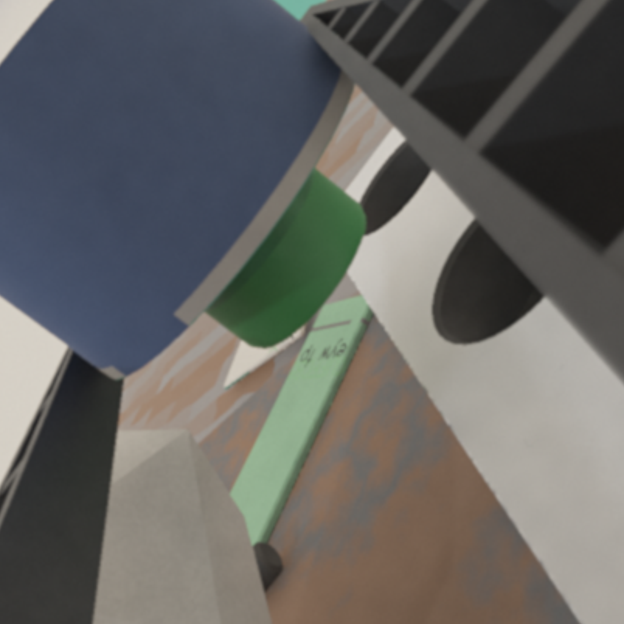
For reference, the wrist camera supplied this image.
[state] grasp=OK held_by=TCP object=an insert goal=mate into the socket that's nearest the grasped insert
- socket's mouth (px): [505, 251]
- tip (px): [307, 276]
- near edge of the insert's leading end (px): [326, 300]
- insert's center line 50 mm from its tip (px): [45, 73]
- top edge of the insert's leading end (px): [360, 210]
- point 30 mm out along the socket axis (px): [349, 137]
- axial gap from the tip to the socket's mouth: 22 mm
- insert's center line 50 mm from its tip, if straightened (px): [36, 86]
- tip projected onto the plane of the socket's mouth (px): [418, 354]

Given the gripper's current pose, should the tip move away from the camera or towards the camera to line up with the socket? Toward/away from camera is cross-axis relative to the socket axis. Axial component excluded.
towards

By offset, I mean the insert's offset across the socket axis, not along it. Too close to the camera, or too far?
Too far.

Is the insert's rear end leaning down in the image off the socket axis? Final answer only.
no

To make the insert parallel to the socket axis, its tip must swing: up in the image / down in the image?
up

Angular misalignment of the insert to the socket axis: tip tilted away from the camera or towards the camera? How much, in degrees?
away, 1°

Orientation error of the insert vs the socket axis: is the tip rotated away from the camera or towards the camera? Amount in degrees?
away, 1°

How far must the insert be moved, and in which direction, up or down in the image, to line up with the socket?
21 mm up

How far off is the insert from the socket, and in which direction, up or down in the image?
21 mm down
